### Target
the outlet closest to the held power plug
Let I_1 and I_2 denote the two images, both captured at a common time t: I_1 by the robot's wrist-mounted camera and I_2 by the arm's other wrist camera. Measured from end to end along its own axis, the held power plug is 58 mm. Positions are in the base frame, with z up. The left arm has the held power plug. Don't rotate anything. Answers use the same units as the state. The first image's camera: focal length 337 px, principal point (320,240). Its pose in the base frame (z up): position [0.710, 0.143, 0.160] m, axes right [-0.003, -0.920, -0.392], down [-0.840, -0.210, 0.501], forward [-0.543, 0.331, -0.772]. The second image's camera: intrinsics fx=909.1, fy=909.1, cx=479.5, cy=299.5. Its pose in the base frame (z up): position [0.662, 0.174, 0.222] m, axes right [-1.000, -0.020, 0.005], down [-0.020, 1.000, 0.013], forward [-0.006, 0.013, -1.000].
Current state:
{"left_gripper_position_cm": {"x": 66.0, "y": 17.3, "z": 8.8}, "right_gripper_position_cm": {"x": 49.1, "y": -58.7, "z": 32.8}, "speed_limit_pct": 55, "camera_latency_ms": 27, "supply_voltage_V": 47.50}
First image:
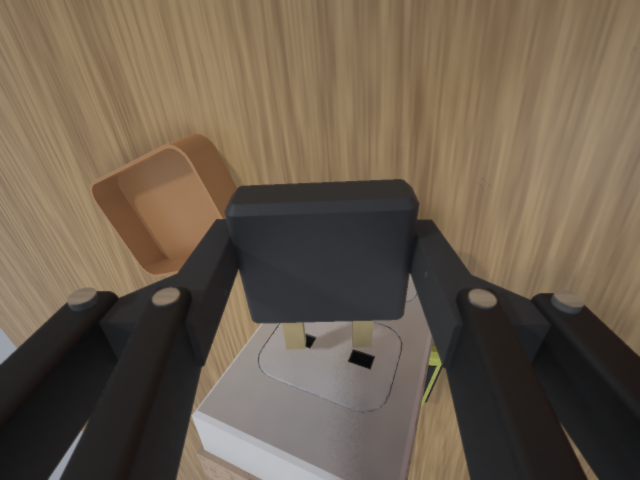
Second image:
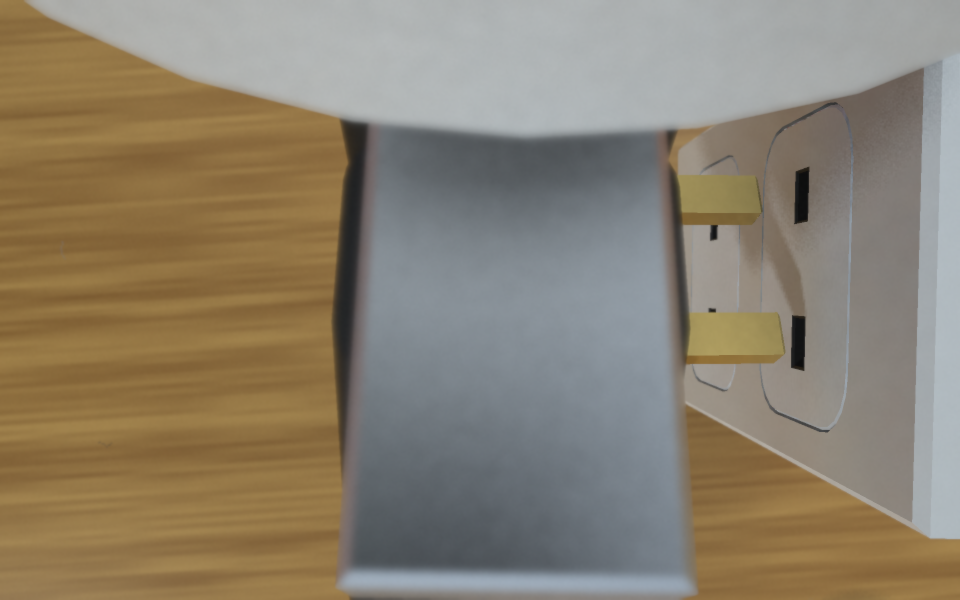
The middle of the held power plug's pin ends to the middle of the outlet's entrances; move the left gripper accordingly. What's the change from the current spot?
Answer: {"x": -0.6, "y": 0.0, "z": -0.3}
